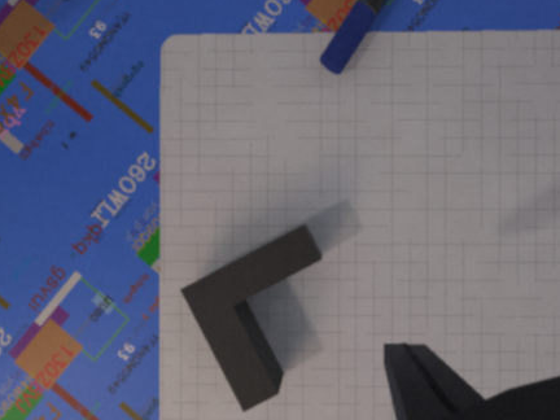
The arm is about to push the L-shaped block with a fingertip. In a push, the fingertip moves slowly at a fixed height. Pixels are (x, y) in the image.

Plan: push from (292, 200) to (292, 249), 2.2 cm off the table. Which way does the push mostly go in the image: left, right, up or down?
down

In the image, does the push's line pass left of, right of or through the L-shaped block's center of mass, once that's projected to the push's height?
Right of it

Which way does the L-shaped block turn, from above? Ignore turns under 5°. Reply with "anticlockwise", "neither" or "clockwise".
clockwise
